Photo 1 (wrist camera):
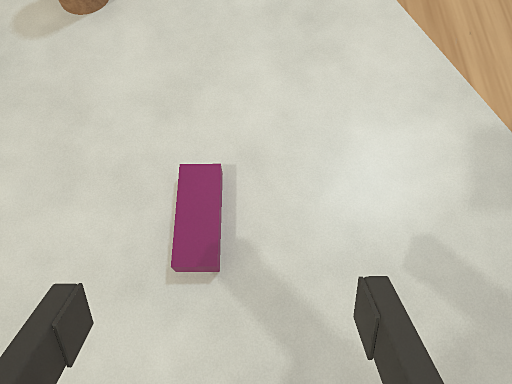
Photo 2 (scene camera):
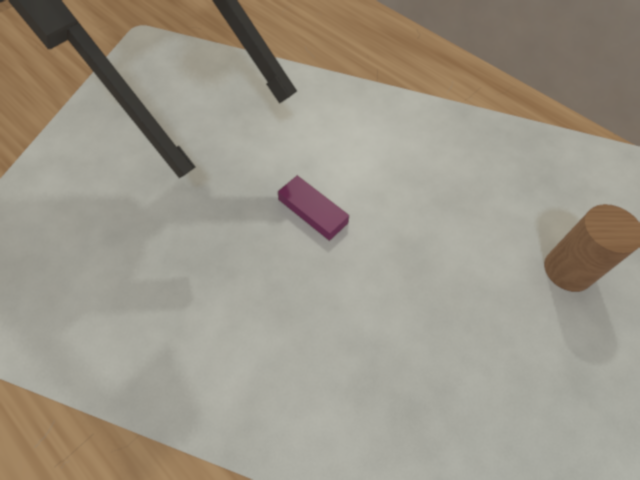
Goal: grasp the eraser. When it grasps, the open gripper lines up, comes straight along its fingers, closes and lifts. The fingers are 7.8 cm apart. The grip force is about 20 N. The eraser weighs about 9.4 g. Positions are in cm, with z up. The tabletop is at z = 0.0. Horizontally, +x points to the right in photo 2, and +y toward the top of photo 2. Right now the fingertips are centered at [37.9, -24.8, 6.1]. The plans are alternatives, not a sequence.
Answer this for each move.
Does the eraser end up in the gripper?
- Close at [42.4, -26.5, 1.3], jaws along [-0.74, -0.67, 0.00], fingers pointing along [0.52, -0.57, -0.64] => Yes
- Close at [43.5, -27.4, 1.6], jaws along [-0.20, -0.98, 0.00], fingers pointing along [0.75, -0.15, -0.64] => No
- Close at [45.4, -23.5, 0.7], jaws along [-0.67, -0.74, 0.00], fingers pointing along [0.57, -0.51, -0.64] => No
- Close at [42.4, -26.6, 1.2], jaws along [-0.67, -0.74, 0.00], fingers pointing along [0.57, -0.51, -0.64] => Yes
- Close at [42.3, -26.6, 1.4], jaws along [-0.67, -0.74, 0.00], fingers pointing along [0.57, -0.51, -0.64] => Yes
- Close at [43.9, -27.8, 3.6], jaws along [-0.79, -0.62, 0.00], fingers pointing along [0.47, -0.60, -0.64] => No
